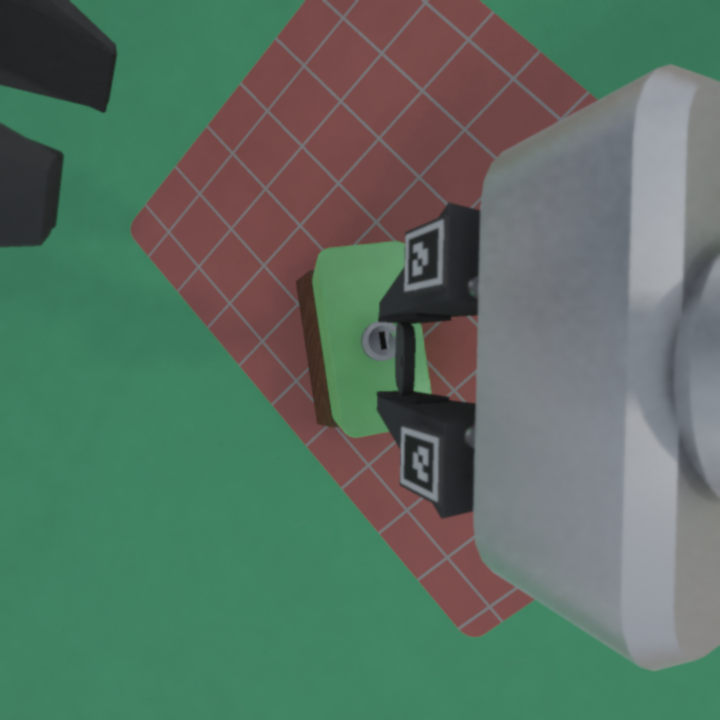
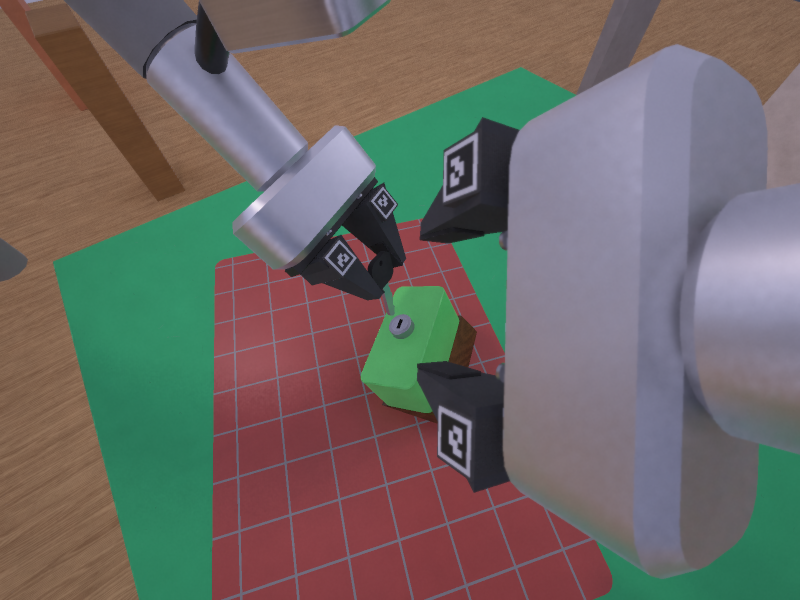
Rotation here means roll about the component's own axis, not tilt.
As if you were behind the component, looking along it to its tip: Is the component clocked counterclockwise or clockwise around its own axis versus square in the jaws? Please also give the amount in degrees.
1° counterclockwise

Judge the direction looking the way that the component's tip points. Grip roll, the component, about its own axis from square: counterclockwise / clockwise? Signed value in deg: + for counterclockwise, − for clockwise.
1

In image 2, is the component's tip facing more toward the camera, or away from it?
Away
